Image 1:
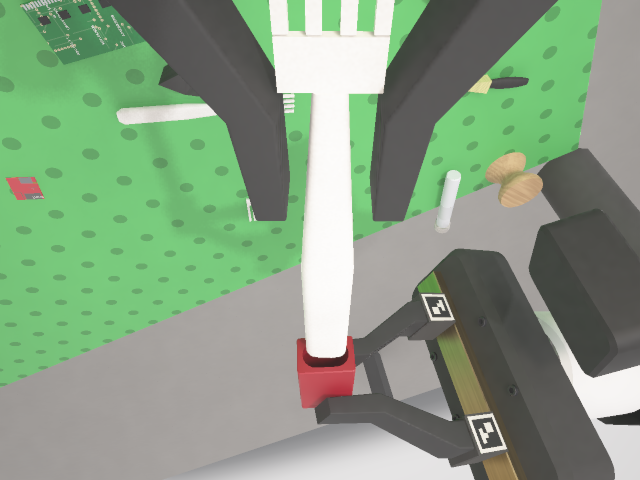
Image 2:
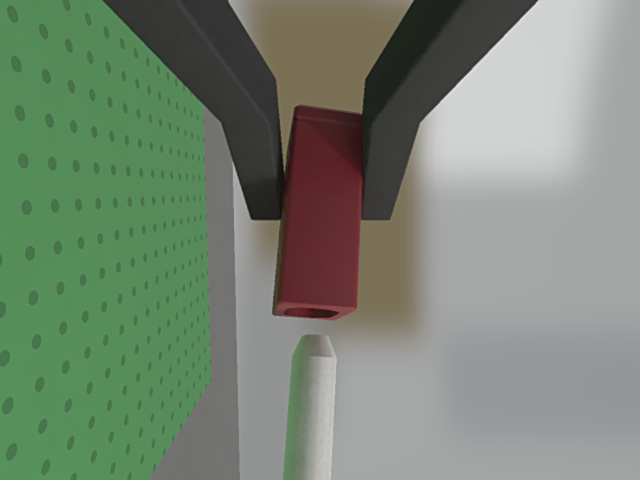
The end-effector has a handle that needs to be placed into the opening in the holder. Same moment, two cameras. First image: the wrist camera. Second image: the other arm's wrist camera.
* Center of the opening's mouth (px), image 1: (325, 354)
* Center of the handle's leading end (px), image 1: (326, 352)
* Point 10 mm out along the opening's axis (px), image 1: (325, 342)
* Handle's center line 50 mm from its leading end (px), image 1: (327, 277)
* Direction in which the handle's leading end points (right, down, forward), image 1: [0.00, 0.62, 0.78]
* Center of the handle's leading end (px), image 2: (314, 336)
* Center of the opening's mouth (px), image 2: (310, 313)
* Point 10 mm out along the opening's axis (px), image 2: (306, 365)
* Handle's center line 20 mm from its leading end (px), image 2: (307, 446)
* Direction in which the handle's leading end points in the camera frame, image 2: [0.06, -0.96, 0.28]
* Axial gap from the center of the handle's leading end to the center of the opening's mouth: 4 mm
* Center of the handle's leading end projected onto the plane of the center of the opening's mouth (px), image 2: (316, 313)
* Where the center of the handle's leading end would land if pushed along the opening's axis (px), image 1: (326, 357)
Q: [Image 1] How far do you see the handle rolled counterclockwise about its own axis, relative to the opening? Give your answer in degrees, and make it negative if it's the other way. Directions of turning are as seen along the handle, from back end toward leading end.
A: -4
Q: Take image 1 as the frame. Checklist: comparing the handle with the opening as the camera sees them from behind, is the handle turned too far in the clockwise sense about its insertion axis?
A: Yes
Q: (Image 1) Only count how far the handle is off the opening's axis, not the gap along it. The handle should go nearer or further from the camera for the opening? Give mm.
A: Further, 1 mm.
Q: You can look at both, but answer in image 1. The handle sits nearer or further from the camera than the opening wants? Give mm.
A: Nearer, 1 mm.
